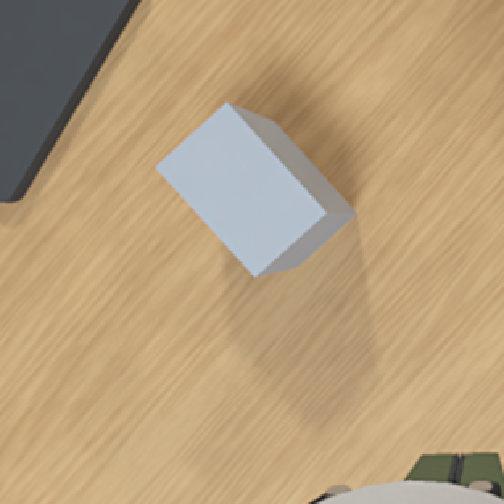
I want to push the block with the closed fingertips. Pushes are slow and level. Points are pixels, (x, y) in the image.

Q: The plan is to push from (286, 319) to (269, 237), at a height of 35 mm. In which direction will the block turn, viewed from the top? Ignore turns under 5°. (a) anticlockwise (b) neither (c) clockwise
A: b
